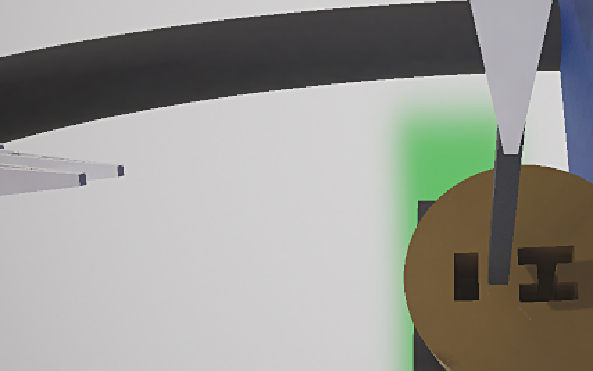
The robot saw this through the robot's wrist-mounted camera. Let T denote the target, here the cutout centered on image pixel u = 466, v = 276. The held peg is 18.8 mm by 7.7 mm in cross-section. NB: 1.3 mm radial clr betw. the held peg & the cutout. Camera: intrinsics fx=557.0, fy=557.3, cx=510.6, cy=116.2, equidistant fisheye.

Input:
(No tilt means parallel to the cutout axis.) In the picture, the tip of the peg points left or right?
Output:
left

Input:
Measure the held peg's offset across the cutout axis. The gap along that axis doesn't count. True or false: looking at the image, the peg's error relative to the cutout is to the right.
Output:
True

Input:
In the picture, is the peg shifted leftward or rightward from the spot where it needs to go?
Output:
It's shifted rightward.

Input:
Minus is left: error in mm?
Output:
13.3 mm

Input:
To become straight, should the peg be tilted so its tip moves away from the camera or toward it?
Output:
It should be tilted so its tip moves away from the camera.

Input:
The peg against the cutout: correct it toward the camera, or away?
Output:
away

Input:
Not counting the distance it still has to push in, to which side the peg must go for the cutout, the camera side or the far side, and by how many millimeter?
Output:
To the far side, 2.9 mm.

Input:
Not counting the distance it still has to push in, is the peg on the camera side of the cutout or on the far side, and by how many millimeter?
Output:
On the camera side, 2.9 mm.
